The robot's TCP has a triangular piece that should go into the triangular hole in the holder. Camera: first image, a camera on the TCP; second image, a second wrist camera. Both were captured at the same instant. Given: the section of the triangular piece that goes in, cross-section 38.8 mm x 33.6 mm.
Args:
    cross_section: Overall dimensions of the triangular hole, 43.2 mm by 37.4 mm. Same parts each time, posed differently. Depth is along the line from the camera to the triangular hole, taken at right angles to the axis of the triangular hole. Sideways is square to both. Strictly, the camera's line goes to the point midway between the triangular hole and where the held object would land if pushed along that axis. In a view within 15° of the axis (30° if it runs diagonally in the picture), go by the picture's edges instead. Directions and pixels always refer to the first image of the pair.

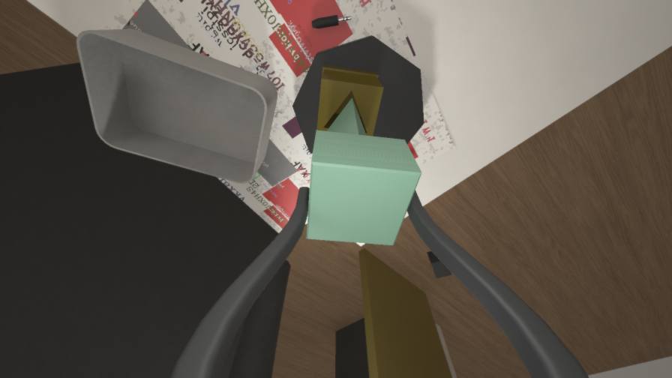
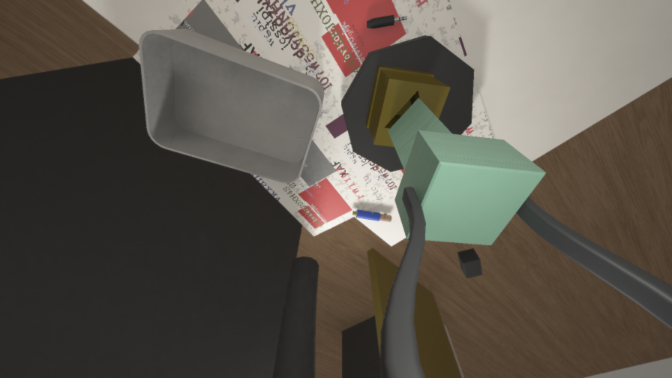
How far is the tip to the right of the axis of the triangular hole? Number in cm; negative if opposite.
0.06
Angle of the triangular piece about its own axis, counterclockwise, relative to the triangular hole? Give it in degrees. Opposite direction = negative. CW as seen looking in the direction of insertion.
1
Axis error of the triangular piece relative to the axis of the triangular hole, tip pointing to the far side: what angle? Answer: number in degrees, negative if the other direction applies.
-2
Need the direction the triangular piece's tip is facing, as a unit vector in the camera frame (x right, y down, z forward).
[0.00, -0.60, 0.80]

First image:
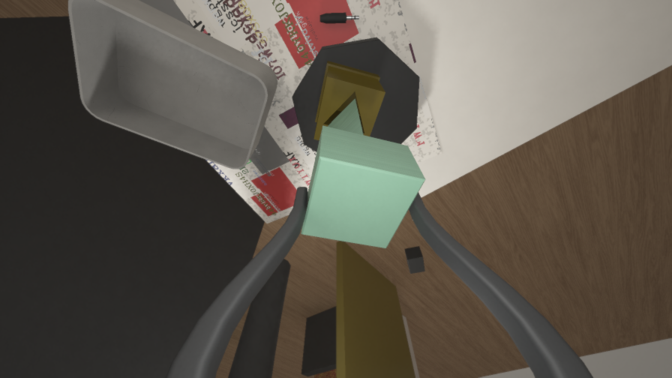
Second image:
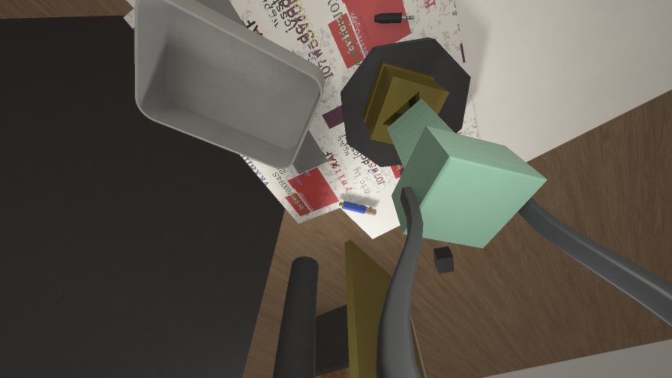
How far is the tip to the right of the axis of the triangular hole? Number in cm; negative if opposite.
0.00
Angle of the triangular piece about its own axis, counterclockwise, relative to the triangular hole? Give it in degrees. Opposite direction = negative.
0
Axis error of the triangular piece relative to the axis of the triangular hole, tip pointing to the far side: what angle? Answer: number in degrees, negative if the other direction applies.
0
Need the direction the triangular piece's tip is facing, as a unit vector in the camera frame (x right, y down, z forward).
[0.00, -0.60, 0.80]

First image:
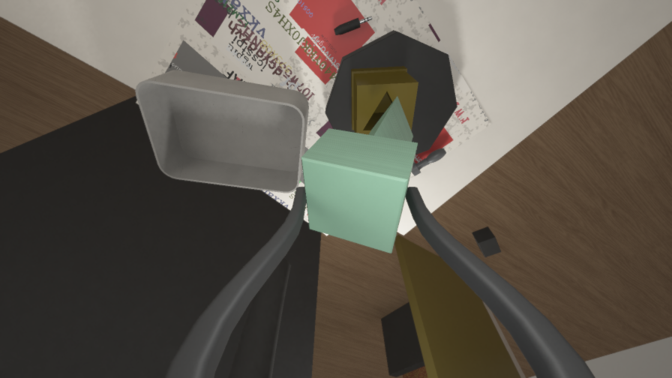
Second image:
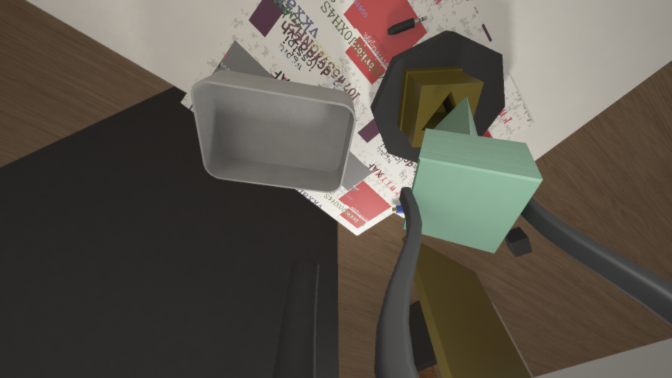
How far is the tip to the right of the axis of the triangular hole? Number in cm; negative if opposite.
0.54
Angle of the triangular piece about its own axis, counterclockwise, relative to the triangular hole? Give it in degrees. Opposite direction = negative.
-3
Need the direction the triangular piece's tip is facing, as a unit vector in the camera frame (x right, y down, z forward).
[0.37, -0.58, 0.72]

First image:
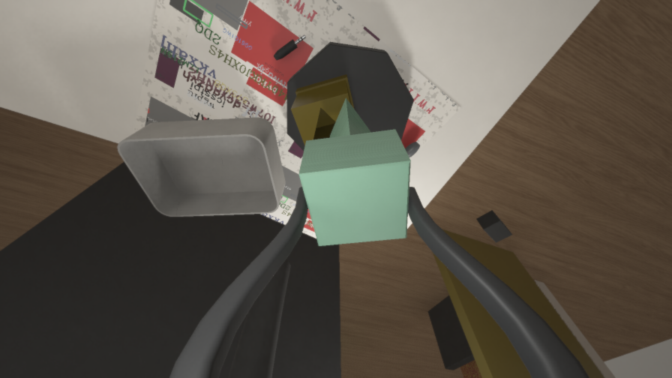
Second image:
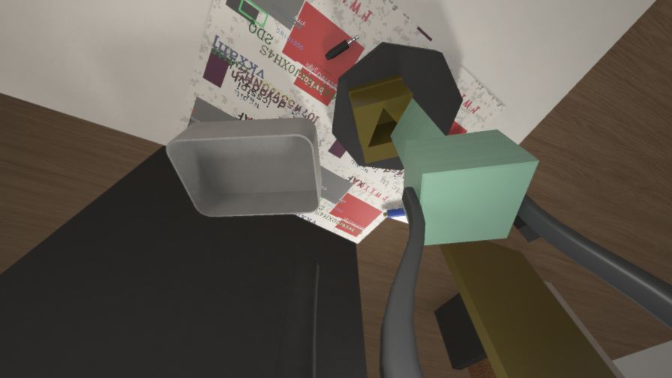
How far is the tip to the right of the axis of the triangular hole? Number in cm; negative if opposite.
2.00
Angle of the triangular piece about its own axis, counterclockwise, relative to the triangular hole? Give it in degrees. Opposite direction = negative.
-7
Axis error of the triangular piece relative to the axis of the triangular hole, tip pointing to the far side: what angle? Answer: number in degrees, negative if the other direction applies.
0
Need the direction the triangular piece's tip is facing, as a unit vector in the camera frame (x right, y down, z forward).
[0.00, -0.60, 0.80]

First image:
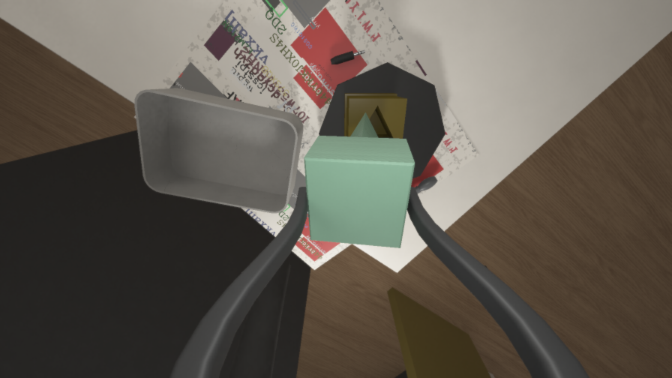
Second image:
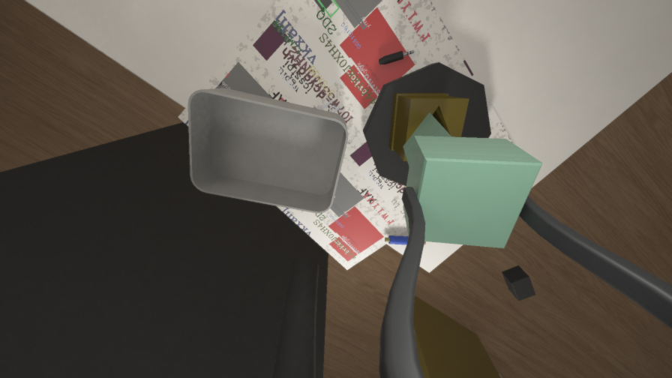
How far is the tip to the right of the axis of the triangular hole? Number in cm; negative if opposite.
-1.26
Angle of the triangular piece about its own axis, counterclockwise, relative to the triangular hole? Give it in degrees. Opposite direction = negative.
0
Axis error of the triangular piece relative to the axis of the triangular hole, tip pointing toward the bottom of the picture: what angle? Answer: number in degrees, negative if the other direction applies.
-5
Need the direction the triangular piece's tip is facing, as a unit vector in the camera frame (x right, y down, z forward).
[0.14, -0.49, 0.86]
